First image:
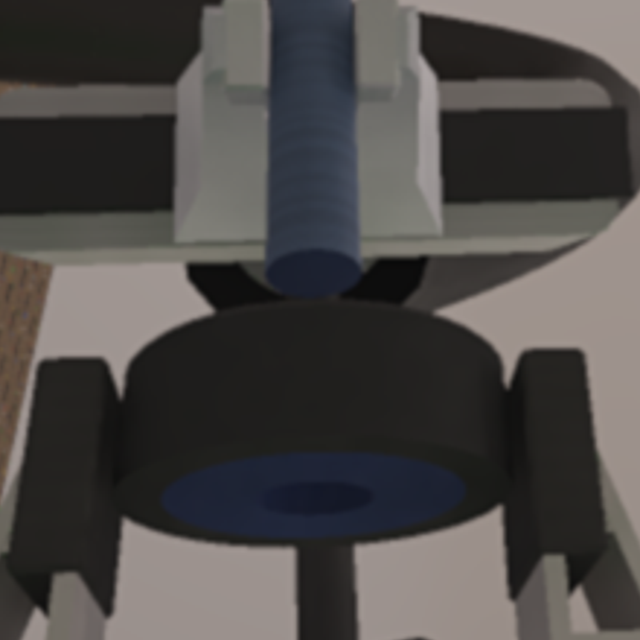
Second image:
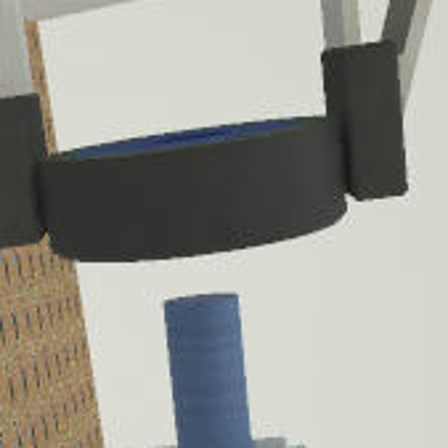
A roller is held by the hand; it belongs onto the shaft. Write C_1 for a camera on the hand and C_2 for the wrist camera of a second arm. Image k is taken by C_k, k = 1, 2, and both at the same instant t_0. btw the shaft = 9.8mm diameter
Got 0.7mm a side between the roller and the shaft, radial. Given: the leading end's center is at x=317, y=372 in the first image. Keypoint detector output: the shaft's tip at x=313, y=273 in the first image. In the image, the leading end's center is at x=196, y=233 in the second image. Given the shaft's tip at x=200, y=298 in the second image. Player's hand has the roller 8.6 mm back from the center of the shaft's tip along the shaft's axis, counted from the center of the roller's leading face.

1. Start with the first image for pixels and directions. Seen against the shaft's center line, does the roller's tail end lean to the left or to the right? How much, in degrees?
Left, 1°
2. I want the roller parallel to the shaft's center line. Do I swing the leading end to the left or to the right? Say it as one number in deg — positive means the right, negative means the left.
-1
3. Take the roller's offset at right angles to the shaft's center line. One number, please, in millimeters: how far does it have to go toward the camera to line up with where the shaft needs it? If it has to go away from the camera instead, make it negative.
+4.0 mm
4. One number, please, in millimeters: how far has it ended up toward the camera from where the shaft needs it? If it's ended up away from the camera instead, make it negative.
-4.0 mm
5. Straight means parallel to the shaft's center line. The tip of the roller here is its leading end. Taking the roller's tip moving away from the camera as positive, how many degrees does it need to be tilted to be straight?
5°
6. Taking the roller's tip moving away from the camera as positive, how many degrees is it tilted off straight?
-5°
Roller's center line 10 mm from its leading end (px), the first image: x=315, y=476
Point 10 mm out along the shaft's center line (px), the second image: x=193, y=221
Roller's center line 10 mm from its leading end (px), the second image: x=187, y=154
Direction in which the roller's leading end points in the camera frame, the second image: [0.14, 0.96, 0.23]
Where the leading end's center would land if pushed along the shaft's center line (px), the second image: x=203, y=301
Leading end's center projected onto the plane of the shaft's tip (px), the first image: x=316, y=293
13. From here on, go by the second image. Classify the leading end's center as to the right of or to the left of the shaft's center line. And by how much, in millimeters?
Right, 0.3 mm
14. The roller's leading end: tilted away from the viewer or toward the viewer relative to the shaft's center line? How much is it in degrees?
Away, 5°
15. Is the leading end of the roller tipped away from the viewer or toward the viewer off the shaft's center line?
Away
